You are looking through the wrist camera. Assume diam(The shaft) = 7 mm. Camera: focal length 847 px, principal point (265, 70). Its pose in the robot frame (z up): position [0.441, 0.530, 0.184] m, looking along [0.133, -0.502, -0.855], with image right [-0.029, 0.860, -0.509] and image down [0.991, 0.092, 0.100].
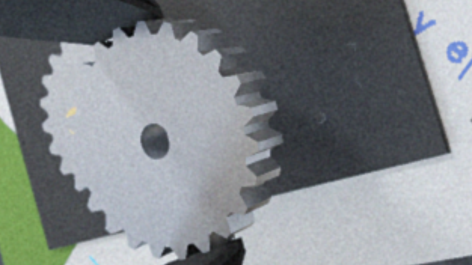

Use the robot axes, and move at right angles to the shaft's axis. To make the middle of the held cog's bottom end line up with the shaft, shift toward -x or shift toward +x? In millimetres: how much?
3.2 mm +x
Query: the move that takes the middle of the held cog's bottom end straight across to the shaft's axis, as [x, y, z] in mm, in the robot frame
[3.2, -37.9, 0.0]
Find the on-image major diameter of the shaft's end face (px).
28
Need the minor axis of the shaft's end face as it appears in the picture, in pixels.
21
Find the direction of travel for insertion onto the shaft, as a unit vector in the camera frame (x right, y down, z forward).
[0.51, -0.10, 0.85]
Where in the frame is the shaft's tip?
(76, 121)
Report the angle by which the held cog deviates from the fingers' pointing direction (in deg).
21.1
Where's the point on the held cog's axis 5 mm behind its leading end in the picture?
(167, 137)
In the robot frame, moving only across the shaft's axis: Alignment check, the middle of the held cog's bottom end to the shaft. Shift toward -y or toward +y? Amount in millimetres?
37.9 mm -y
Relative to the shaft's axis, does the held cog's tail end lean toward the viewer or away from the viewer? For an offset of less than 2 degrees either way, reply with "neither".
neither
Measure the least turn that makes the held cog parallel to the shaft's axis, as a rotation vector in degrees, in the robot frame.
[0, 0, 0]
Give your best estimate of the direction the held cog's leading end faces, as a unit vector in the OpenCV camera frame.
[0.51, -0.10, 0.85]
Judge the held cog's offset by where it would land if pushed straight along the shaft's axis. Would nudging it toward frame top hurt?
No
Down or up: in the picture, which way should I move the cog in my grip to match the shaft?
up
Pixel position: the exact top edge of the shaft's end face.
(73, 107)
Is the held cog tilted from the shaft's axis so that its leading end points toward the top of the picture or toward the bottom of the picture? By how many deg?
0.0 degrees
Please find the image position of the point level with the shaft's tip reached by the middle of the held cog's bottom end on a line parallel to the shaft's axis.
(203, 128)
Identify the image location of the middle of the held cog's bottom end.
(181, 134)
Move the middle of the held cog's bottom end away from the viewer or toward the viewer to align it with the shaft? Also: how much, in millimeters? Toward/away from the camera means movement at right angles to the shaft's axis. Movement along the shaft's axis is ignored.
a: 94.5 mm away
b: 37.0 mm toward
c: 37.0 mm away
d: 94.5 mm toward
c
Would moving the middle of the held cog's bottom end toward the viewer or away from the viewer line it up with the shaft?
away
